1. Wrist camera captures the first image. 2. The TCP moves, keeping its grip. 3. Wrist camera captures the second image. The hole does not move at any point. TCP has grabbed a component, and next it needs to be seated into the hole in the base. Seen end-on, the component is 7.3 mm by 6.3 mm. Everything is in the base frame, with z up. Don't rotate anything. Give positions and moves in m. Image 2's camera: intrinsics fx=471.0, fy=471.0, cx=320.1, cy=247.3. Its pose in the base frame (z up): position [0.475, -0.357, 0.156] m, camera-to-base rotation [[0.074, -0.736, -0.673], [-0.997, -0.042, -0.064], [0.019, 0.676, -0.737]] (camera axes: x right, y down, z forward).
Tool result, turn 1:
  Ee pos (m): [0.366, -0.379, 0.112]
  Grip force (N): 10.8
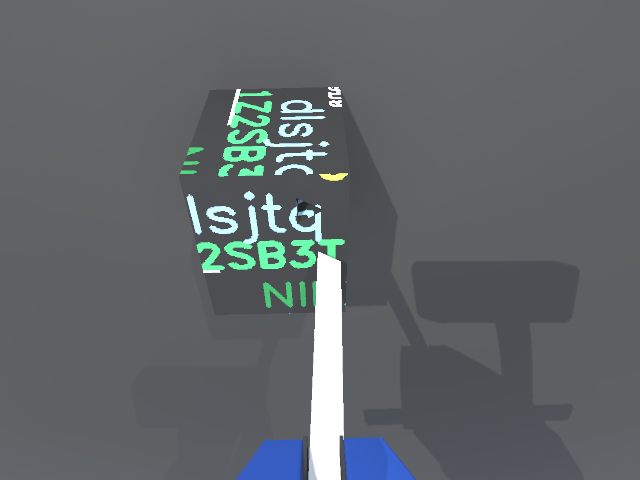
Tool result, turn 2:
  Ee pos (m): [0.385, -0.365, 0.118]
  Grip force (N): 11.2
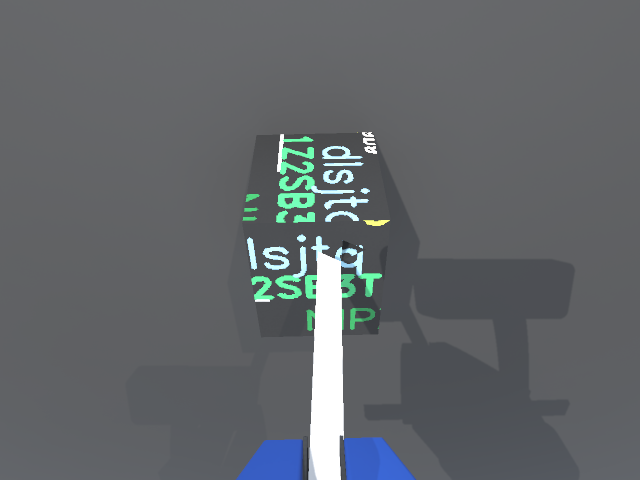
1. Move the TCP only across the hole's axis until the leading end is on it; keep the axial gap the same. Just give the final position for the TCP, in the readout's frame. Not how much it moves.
[0.380, -0.373, 0.118]
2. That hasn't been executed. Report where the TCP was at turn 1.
[0.366, -0.379, 0.112]
